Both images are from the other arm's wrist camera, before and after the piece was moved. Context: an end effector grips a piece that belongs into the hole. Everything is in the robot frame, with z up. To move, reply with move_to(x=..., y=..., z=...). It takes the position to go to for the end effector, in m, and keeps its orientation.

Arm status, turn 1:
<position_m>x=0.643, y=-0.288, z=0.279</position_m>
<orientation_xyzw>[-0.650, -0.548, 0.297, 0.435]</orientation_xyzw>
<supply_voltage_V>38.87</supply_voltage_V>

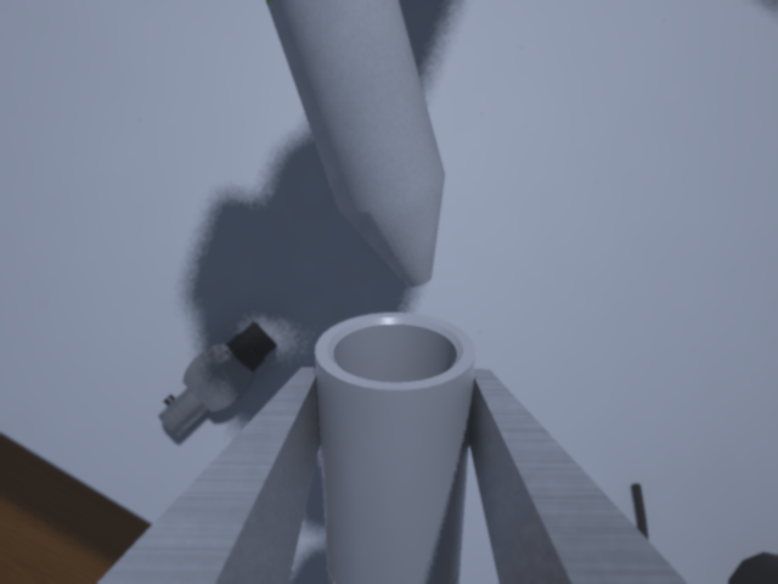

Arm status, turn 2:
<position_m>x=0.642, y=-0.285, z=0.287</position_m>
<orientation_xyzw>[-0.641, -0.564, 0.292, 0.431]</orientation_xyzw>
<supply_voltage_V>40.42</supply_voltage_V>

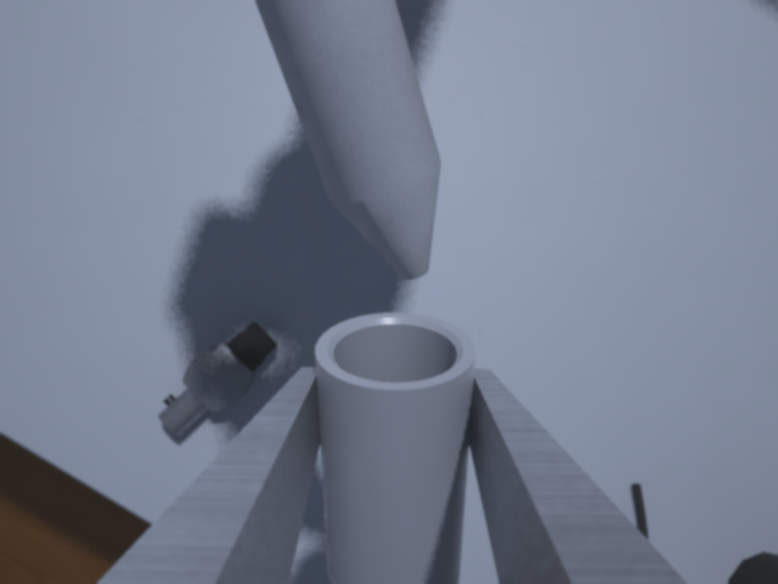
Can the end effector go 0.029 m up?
move_to(x=0.642, y=-0.285, z=0.316)
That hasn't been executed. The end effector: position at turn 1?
x=0.643, y=-0.288, z=0.279
